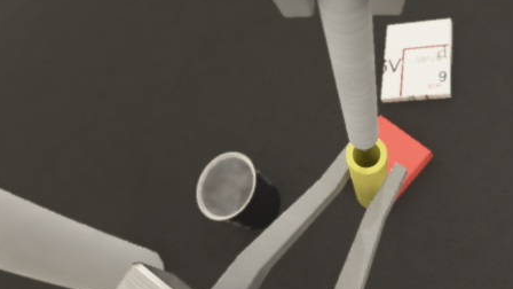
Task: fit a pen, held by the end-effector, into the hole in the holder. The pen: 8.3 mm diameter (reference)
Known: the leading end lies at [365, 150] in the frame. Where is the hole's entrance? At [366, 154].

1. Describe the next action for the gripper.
It's lined up and straight, so slide it straight in.
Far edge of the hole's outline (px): [364, 140]
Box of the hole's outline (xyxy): [352, 140, 380, 167]
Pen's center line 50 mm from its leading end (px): [355, 77]
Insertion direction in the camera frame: [0.01, 0.27, 0.96]
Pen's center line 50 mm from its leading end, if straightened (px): [355, 77]
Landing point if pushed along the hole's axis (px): [366, 153]
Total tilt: 0 degrees
